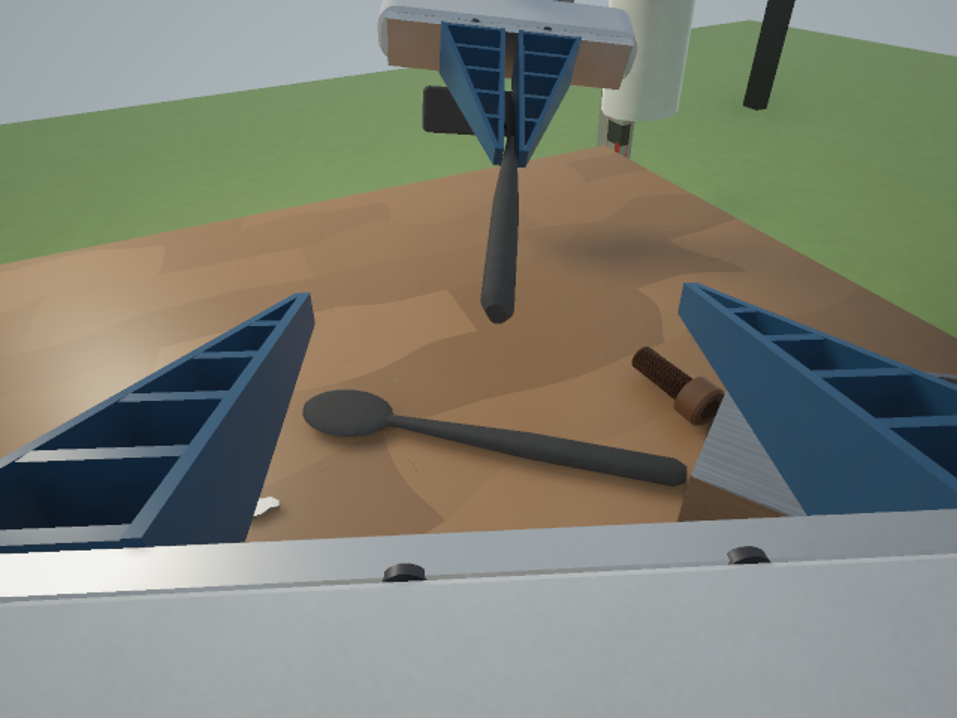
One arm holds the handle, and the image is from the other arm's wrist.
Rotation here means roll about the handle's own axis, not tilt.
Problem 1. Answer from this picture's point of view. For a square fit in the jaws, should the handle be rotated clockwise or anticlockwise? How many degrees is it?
27° clockwise
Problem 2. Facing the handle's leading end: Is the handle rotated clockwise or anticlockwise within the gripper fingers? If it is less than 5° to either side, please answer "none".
Anticlockwise
